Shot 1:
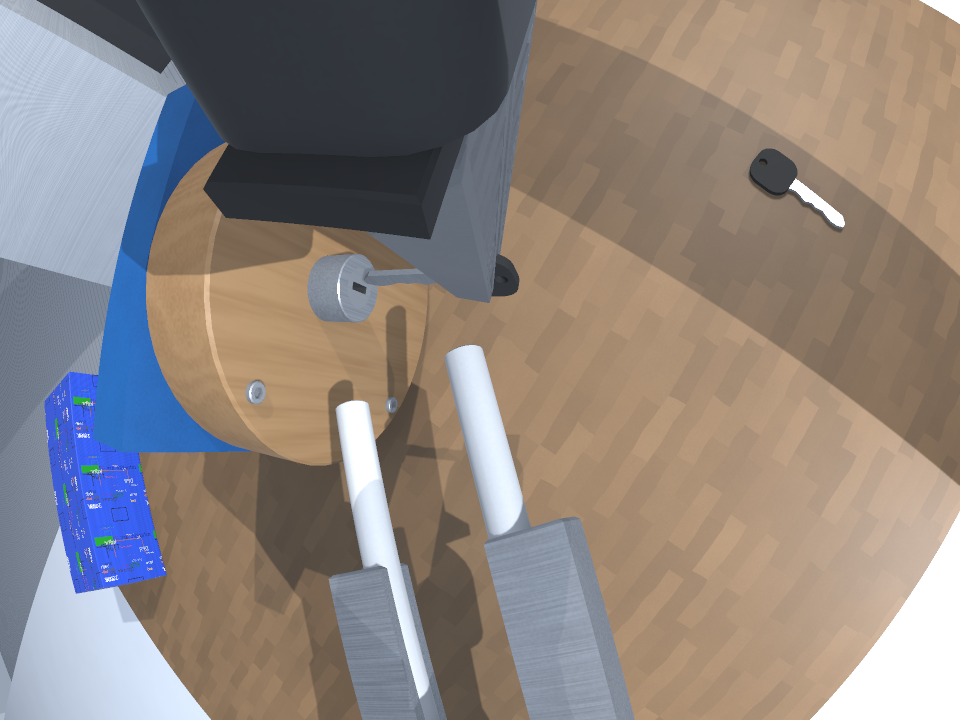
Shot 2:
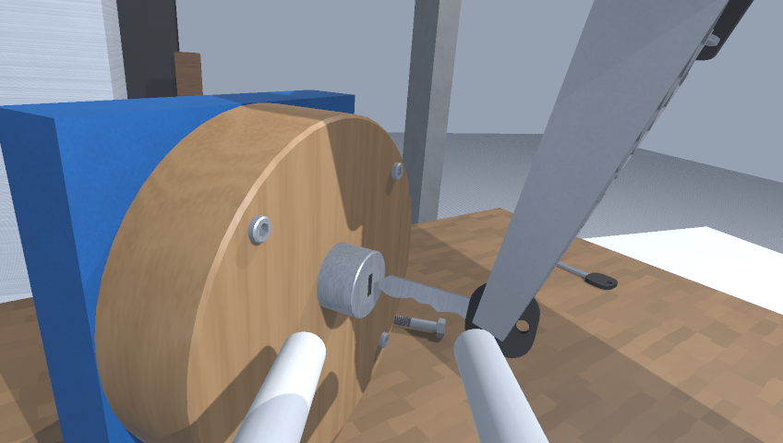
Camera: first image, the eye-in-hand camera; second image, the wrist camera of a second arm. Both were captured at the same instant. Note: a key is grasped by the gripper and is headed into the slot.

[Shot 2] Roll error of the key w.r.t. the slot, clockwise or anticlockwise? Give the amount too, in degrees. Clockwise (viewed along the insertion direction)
Clockwise, 15 deg

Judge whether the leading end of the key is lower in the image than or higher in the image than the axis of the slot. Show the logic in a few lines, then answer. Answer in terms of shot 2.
Tip at [379, 283], slot at [369, 285]
Gap along the axis ≈ 2.1 mm
Pushed straight in, it lands at [374, 281]
Its miss has a component of 4.6 px toward the top of the picture
Scale that way ≈ 3.15 px/mm
Offset = 4.6 / 3.15 = 1.5 mm
Final answer: Higher

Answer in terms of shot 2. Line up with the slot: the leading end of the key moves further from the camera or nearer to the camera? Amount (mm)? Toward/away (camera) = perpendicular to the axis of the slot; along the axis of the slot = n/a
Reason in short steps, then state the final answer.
Shot 2: tip at [379, 283], slot at [369, 285]
Shot 1: tip at [366, 279], slot at [359, 288]
Let g be the gap along the axis, d the offset away from shot 2's camera, and s the offset downward in shot 2
s ≈ -1.5 mm
In shot 2 it looks 2.9 mm out along the axis: 0.92 g + 0.4 d = 2.9
In shot 1 it looks -2.7 mm across the axis (down is positive): -0.71 d + 0.7 s = -2.7
Solving: g = 2.1 mm, d = 2.3 mm
Final answer: Nearer, 2.3 mm

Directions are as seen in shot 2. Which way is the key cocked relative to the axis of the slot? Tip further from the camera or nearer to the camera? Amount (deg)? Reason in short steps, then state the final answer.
If it were straight, the key would be seen about 68° from end-on
It's seen about 70° from end-on
Its back end leans 70 - 68 = 2° further from the camera, so its tip points nearer to the camera
Final answer: Nearer, 2 deg

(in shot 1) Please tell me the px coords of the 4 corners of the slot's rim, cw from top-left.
[353, 281], [366, 287], [365, 294], [352, 289]

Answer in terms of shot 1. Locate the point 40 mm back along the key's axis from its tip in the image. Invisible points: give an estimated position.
[483, 275]

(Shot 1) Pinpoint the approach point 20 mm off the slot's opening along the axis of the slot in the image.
[413, 287]

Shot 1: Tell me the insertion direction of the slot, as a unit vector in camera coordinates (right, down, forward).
[-0.93, -0.06, 0.37]

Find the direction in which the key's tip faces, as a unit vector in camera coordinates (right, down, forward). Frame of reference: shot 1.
[-0.94, -0.04, 0.34]

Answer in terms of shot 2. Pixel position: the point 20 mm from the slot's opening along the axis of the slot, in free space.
[428, 302]

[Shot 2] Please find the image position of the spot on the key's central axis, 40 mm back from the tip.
[503, 320]

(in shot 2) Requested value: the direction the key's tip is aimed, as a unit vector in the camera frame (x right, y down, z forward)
[-0.91, -0.22, 0.36]

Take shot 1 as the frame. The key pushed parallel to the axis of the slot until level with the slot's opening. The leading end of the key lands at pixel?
[360, 279]

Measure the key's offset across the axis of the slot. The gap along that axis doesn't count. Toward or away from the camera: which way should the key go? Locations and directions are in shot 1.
Toward the camera

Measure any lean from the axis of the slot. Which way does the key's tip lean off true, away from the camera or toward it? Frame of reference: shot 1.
Toward

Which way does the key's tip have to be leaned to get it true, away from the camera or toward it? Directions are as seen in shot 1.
Away
